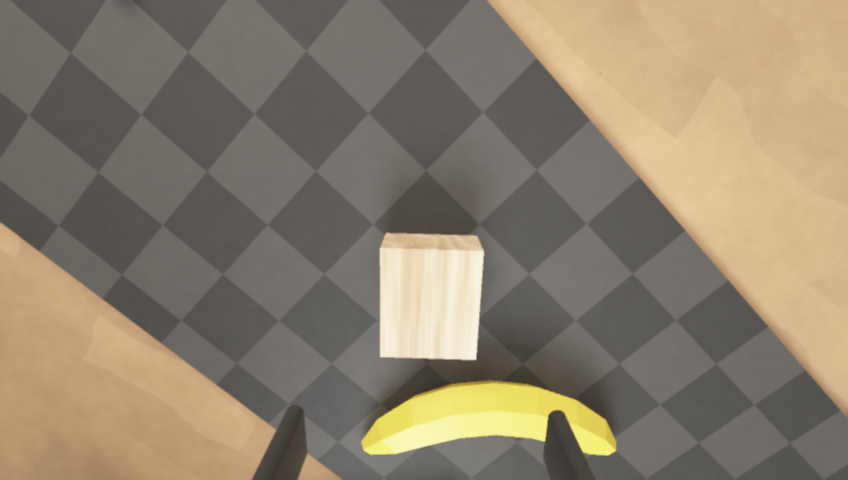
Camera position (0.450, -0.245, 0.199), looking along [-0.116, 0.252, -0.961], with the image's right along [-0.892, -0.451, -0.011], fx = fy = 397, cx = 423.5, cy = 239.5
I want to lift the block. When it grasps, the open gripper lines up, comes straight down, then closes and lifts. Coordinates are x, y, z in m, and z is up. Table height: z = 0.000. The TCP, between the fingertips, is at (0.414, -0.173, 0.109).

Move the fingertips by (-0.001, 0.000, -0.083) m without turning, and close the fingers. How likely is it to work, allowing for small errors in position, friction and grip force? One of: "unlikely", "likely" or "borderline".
borderline

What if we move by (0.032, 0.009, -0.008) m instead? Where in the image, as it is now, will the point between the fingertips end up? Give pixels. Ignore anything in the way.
(312, 392)
